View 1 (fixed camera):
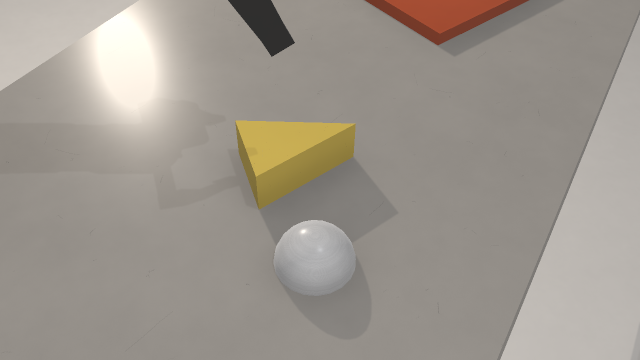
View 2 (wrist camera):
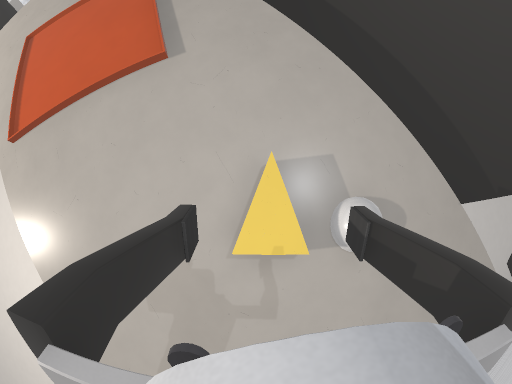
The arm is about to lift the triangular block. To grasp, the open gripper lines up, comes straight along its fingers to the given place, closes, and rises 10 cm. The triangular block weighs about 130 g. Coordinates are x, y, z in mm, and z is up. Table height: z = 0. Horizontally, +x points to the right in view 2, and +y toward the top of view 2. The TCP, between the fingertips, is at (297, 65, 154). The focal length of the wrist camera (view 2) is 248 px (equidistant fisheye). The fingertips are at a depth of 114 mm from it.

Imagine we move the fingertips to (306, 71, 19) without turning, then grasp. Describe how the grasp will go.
It's held firmly, and lifts cleanly.

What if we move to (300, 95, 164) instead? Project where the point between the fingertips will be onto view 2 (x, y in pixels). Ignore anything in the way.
(283, 156)

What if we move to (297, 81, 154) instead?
(274, 191)

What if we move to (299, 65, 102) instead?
(270, 225)

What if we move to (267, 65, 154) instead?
(210, 224)
